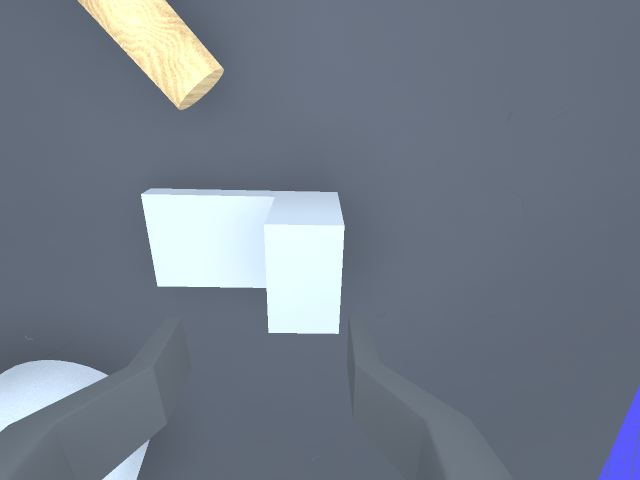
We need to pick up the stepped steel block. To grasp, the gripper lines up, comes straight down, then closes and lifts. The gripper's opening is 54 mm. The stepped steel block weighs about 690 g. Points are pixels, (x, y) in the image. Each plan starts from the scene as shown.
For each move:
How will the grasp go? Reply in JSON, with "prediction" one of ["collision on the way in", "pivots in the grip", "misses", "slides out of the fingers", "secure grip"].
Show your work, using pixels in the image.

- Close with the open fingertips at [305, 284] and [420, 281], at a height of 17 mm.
Way in: a finger hits the stepped steel block at [300, 295].
Answer: {"prediction": "collision on the way in"}

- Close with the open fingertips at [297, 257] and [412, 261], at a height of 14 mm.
Way in: a finger hits the stepped steel block at [292, 266].
Answer: {"prediction": "collision on the way in"}

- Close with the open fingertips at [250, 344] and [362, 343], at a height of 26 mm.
Way in: clear.
Between the pads: nothing. They close 10 mm to the side of it.
Answer: {"prediction": "misses"}

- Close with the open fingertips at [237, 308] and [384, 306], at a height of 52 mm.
Way in: clear.
Between the pads: nothing. They close 7 mm short of it.
Answer: {"prediction": "misses"}
